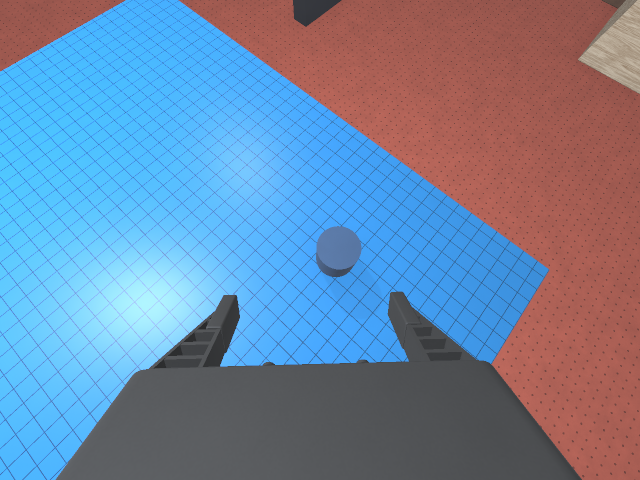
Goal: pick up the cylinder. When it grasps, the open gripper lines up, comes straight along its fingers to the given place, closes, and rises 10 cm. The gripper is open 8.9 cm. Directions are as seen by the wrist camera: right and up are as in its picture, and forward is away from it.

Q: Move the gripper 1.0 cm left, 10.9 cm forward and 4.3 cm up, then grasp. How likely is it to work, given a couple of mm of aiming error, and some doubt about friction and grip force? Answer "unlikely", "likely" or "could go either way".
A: unlikely

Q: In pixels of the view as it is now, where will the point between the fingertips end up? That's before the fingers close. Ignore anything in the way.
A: (306, 235)

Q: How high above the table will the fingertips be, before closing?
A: 4.3 cm
